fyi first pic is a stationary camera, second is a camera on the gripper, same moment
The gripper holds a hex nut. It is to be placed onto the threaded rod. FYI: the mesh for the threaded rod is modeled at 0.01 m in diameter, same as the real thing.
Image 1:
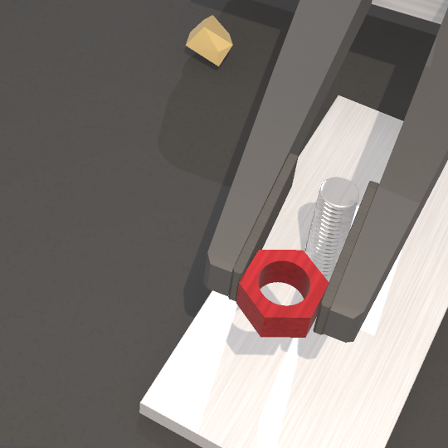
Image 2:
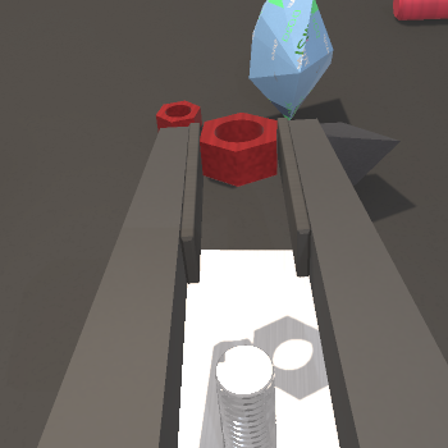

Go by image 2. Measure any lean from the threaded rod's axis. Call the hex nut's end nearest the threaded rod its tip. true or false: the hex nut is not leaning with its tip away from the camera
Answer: true
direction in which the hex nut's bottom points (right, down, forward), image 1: [0.01, 0.64, 0.77]
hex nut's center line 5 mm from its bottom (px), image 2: (239, 145)
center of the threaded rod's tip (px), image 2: (244, 368)
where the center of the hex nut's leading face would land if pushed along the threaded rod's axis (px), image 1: (273, 329)
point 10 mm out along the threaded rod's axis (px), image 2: (241, 327)
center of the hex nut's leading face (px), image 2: (241, 165)
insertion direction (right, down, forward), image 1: [-0.02, 0.68, 0.73]
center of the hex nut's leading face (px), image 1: (279, 303)
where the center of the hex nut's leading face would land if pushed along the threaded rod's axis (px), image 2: (243, 201)
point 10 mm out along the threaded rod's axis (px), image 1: (346, 164)
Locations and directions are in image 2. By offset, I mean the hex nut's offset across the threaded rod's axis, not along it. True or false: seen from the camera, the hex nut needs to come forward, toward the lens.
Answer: True
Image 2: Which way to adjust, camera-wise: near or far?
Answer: Near.
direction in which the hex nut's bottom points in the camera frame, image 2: [0.05, 0.87, 0.49]
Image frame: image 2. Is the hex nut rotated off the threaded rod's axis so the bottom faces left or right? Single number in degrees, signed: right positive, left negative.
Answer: 0
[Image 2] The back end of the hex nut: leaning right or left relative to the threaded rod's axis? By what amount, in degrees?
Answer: 0°
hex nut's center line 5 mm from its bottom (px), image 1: (282, 291)
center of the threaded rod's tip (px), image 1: (339, 191)
